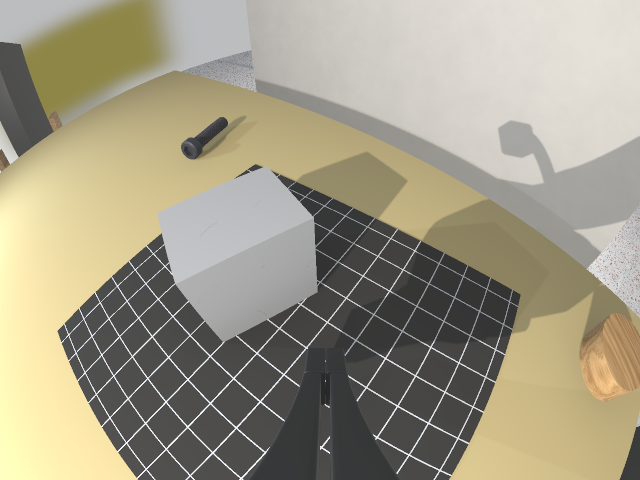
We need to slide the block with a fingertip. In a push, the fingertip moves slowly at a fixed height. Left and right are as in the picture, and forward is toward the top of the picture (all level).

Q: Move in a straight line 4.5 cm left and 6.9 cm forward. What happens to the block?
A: It slides, and turns counterclockwise by about 30° (seen from above).
